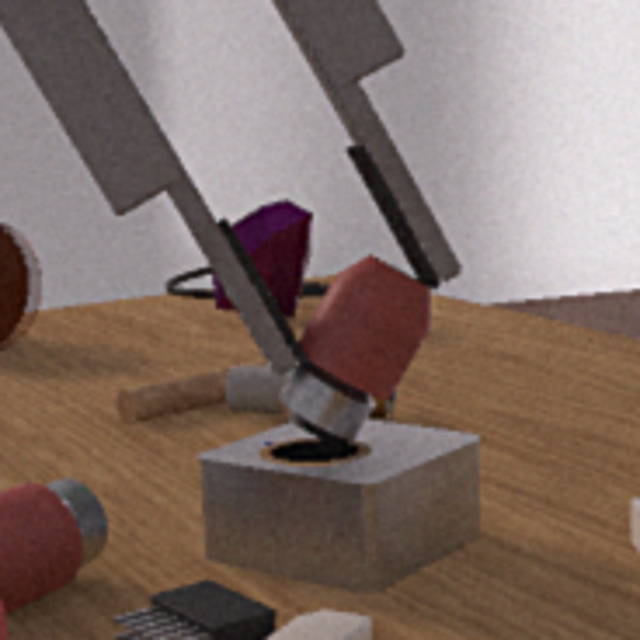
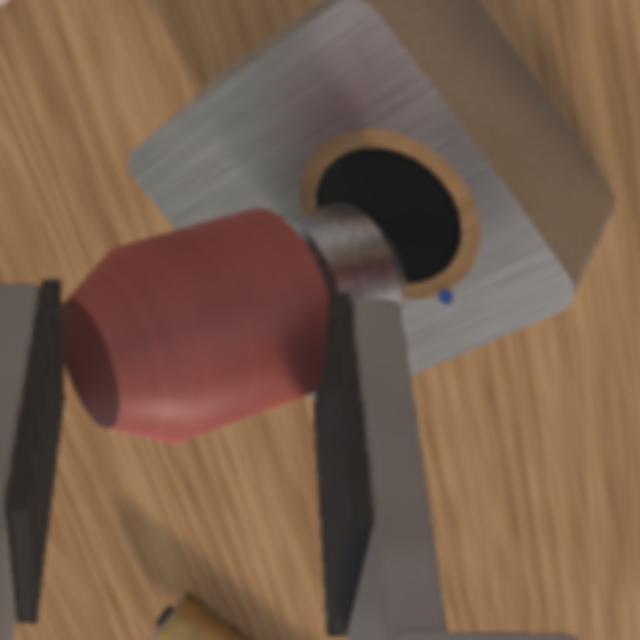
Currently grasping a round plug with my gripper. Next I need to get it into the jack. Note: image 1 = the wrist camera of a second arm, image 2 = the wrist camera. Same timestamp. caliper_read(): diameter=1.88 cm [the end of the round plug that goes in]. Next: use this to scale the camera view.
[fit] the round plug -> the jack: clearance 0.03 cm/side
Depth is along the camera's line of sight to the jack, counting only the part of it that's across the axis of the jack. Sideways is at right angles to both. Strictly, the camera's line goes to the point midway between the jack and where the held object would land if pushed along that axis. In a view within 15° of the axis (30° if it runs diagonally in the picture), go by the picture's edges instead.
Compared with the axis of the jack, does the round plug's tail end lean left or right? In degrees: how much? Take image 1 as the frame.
Right, 31 degrees
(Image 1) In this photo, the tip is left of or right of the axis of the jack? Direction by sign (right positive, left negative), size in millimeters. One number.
-1
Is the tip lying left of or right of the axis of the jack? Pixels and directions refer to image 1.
Left
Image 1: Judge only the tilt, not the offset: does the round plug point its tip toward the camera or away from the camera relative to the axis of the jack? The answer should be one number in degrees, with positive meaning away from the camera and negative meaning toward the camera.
-2
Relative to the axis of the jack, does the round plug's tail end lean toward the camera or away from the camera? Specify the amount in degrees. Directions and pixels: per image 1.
Away, 2 degrees
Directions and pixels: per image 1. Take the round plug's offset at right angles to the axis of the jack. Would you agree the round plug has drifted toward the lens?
No
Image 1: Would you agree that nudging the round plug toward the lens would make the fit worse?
No
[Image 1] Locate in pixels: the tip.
(310, 428)
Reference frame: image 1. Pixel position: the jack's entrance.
(315, 451)
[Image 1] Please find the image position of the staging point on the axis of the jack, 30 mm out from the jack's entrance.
(310, 311)
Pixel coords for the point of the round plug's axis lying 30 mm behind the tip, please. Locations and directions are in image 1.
(380, 308)
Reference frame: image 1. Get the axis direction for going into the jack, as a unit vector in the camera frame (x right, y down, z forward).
[0.04, 0.94, 0.35]
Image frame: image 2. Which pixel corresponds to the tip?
(372, 271)
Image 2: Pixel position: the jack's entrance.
(387, 217)
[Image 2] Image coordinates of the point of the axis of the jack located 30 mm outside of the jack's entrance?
(284, 355)
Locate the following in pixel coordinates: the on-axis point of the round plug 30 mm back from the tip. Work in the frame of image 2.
(159, 340)
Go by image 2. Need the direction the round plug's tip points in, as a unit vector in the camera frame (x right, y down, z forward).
[0.87, -0.31, 0.38]
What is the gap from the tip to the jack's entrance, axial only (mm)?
4 mm
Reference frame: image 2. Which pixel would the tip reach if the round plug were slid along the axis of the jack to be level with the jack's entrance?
(382, 256)
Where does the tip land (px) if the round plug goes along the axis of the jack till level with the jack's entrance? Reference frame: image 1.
(311, 444)
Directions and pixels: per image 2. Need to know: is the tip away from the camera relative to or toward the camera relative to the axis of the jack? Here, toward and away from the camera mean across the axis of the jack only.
Away
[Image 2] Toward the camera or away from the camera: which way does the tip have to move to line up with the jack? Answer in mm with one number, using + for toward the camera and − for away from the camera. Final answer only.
6
